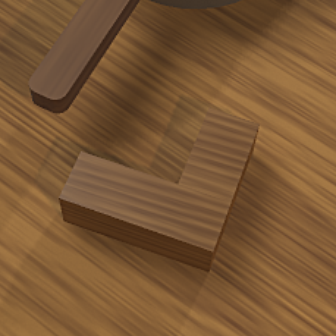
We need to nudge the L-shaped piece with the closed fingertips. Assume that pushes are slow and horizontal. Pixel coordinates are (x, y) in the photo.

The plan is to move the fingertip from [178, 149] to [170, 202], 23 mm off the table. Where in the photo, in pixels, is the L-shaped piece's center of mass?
[172, 194]

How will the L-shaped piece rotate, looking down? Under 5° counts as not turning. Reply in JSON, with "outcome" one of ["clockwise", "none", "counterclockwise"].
{"outcome": "none"}
